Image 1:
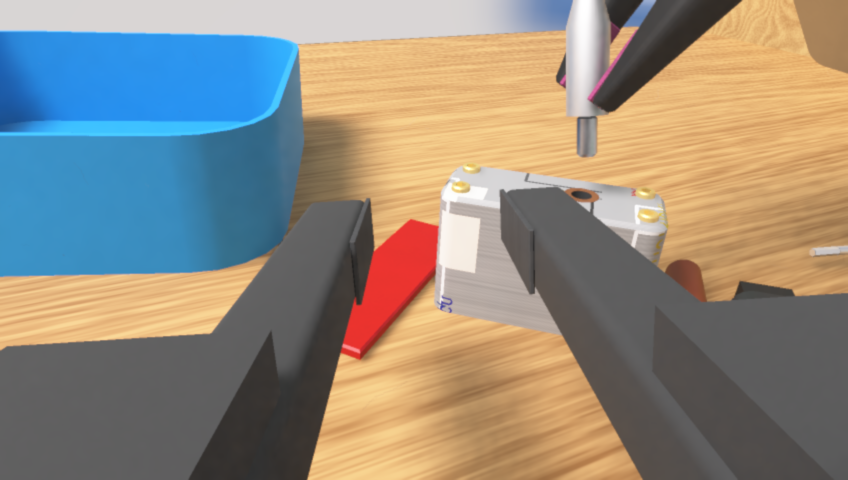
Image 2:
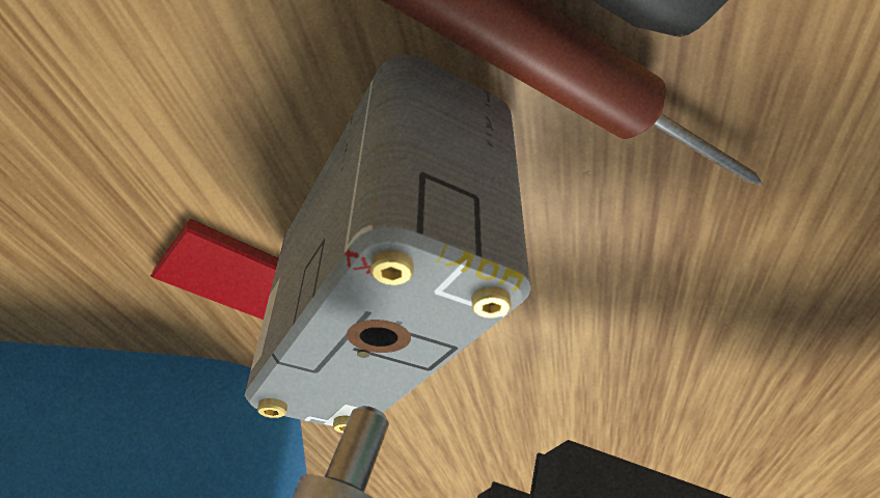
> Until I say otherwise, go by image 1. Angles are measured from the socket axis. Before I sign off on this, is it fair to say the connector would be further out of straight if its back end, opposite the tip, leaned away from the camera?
Yes

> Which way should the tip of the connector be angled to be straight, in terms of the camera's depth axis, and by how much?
Away from the camera, 13°

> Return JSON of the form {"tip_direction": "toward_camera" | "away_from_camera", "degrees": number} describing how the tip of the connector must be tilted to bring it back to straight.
{"tip_direction": "away_from_camera", "degrees": 13}

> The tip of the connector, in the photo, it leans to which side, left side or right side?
right

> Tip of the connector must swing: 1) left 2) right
1
